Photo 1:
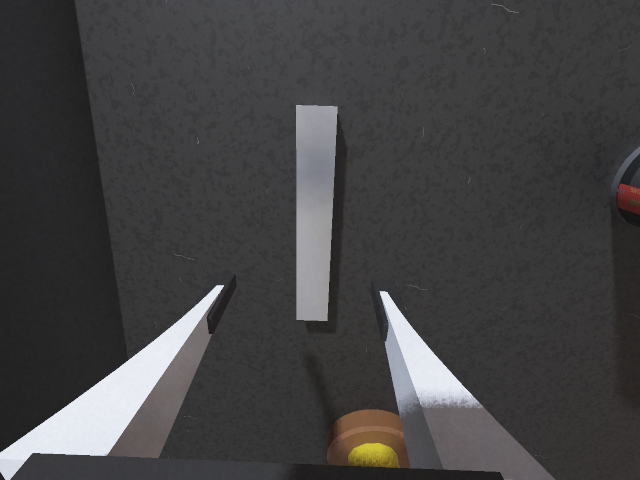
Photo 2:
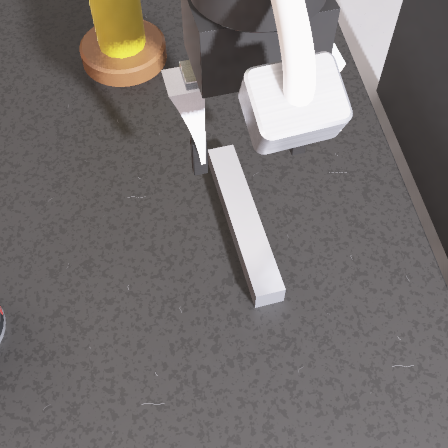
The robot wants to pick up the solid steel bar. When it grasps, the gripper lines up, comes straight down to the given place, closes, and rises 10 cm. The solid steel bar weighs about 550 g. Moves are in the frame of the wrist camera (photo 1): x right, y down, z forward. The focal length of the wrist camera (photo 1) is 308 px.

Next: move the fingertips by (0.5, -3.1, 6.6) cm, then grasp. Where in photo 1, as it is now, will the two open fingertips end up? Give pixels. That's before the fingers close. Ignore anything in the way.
(269, 222) and (361, 226)

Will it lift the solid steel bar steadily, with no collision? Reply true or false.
true

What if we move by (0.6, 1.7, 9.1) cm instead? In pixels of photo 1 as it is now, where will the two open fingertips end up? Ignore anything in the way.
(276, 286) and (359, 290)

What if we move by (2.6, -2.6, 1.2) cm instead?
(293, 225) and (417, 229)

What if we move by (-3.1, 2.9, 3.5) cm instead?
(198, 323) and (307, 327)

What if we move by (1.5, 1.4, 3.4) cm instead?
(277, 297) and (386, 301)

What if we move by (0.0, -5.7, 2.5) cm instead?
(248, 170) and (363, 175)

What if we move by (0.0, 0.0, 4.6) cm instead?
(256, 270) and (358, 274)

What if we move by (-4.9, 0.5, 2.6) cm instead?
(161, 283) and (274, 287)

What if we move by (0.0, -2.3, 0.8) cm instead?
(241, 232) and (368, 237)
